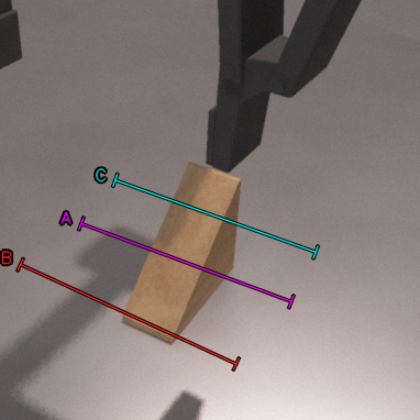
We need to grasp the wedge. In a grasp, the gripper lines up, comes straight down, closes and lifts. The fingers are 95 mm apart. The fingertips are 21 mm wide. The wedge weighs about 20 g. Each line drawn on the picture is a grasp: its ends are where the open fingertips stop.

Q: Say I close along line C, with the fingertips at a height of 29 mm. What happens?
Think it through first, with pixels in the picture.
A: Open fingertips: [115, 180] and [315, 252]
Way in: clear.
The fingers overlap it by 19 mm from their tips.
Width at the pads: 23 mm
Once gripped, the pads press on it head-on.
Weight: about 20 g
Center of mass: [190, 253], 14 mm horizontally from the middle of where it's gripped
The pads can hold that.
Answer: It's held firmly, and lifts cleanly.
